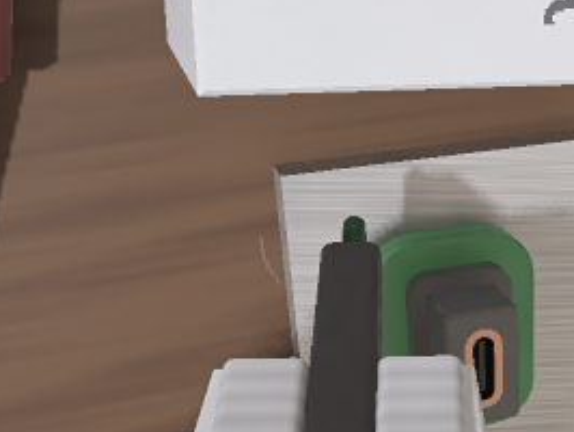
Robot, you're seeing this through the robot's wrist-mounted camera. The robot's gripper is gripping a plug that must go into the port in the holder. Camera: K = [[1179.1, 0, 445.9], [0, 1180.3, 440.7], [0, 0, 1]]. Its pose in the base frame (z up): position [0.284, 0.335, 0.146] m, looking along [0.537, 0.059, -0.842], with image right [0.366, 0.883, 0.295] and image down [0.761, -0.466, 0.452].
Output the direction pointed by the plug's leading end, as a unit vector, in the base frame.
[-0.12, 0.34, -0.93]
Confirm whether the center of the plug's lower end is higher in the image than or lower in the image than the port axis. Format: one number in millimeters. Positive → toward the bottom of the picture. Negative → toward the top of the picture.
-18.0
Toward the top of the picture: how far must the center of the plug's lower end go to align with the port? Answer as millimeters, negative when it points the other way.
-18.0
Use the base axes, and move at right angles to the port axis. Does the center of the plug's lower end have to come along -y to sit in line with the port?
No
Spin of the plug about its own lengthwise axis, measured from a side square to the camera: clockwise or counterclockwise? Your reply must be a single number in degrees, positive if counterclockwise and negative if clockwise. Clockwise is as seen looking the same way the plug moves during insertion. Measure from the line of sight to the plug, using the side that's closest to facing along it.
6
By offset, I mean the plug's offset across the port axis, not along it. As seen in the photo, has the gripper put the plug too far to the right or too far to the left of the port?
It has put it too far to the left.
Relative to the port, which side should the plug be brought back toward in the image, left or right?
Right
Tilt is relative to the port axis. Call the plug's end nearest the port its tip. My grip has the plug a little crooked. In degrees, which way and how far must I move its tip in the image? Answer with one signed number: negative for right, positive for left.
15°
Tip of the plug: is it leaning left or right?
Right.
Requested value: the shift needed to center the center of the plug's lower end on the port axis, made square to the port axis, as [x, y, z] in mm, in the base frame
[22.7, 8.0, 0.0]
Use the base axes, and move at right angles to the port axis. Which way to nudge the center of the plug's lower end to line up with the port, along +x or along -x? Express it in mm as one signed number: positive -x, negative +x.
-22.7
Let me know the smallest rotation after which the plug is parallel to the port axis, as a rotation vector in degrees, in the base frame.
[-20, -7, 0]
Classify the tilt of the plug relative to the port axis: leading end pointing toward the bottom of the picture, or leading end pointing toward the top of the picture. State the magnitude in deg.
14° up
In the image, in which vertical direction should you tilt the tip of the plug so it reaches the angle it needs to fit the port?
Down
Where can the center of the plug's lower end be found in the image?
(355, 247)
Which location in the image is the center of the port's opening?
(484, 368)
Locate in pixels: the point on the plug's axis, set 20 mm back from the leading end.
(348, 360)
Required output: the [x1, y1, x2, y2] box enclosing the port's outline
[472, 336, 495, 400]
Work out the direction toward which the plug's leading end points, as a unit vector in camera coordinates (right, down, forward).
[-0.02, -0.67, 0.74]
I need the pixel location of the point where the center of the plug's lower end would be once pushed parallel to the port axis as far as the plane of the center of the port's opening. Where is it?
(350, 240)
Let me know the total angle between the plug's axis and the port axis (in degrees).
21
